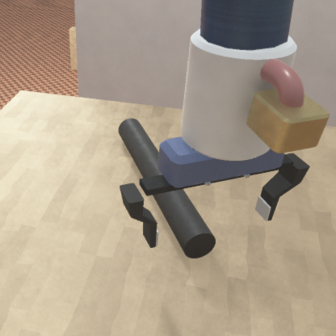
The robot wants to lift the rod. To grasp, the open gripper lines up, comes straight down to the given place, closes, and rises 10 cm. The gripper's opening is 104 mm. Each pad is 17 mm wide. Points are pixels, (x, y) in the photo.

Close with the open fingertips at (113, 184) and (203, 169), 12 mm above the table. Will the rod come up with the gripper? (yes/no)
yes
